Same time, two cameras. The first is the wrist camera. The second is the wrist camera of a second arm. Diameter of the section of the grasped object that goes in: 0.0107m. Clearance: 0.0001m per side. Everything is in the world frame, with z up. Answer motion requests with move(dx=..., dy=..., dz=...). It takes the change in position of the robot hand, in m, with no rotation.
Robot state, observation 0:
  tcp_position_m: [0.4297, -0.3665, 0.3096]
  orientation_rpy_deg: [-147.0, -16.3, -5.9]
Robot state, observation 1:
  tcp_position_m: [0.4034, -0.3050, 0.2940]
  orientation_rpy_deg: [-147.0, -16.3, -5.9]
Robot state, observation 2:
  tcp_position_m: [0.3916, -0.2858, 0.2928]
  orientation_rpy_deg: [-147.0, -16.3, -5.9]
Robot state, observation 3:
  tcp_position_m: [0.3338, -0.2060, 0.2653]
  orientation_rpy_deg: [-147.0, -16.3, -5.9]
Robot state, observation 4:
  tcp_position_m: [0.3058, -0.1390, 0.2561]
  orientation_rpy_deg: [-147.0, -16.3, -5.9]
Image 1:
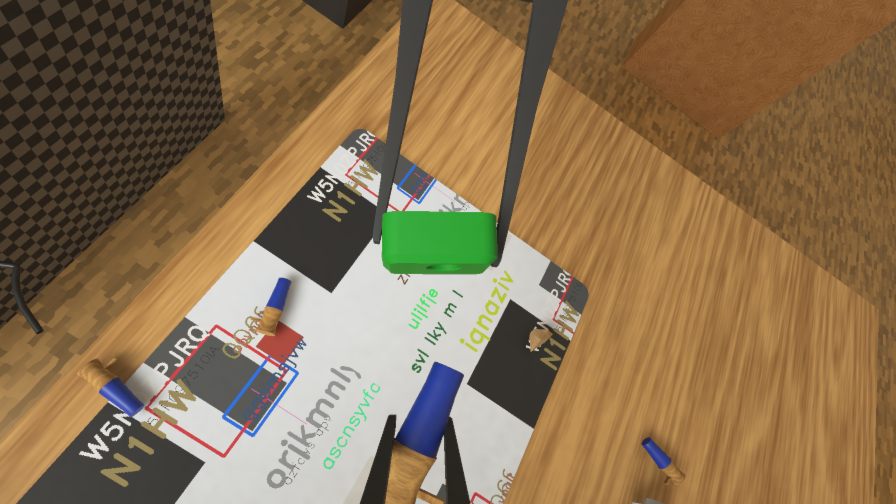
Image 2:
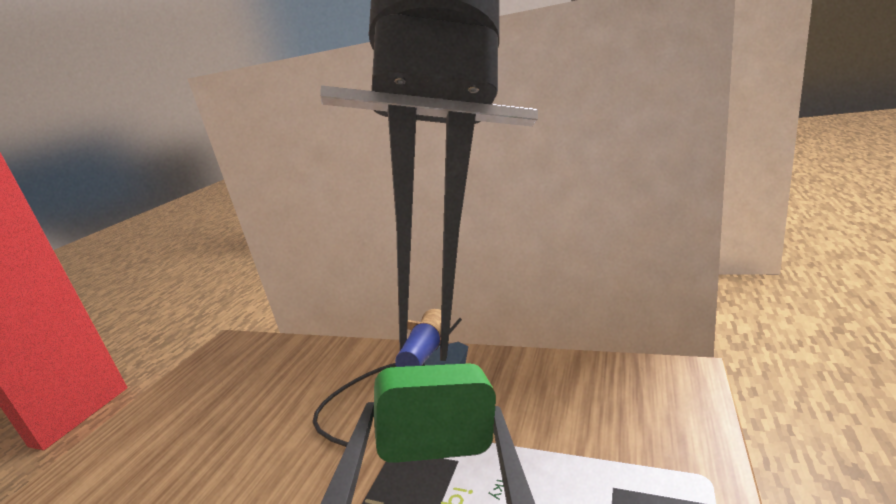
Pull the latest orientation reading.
[-147.0, -16.3, -5.9]

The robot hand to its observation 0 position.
move(dx=0.1239, dy=-0.2275, dz=0.0535)
